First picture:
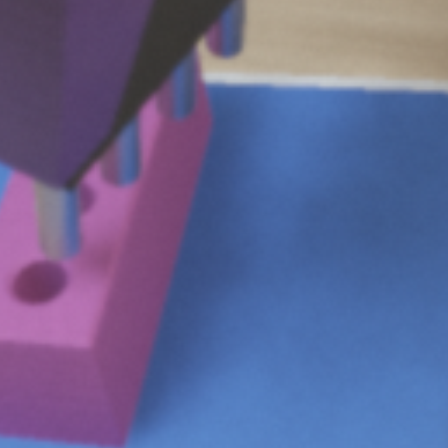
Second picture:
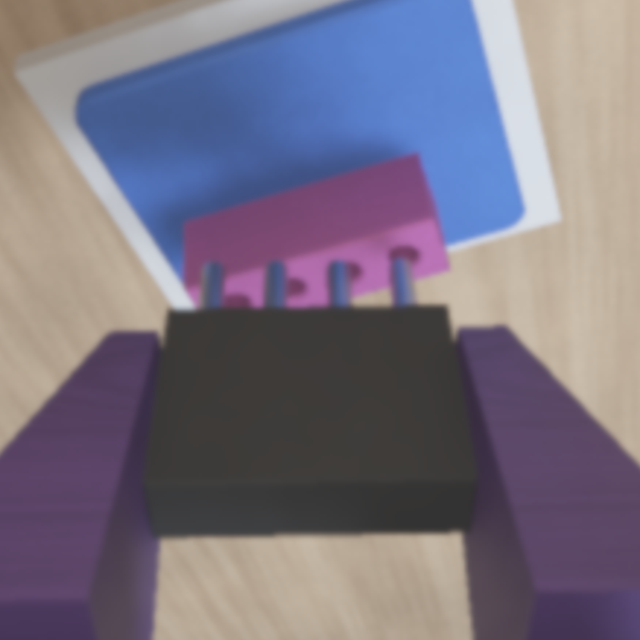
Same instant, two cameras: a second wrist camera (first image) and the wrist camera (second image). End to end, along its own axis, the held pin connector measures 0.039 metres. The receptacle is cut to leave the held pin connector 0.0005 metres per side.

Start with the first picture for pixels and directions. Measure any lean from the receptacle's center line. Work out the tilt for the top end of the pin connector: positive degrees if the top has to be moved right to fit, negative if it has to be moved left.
-9°
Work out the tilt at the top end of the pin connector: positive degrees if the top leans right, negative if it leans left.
+9°
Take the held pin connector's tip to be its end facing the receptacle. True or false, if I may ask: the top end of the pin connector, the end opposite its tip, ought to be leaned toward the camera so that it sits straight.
False
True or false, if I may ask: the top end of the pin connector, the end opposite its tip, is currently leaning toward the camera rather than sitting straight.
True
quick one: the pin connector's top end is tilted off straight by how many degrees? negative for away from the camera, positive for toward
+4°
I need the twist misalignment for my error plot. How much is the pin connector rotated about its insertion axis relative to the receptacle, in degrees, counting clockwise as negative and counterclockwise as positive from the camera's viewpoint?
-18°
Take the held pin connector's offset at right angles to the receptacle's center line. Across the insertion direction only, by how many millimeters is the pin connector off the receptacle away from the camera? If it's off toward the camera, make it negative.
-3 mm
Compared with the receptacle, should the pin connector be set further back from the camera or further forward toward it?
Further back
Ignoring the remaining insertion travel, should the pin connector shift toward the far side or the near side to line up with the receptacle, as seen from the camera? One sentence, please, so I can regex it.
It should shift toward the far side.
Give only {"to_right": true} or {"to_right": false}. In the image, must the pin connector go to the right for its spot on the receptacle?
{"to_right": false}
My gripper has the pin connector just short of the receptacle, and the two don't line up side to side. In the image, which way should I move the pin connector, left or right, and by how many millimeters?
Left, 5 mm
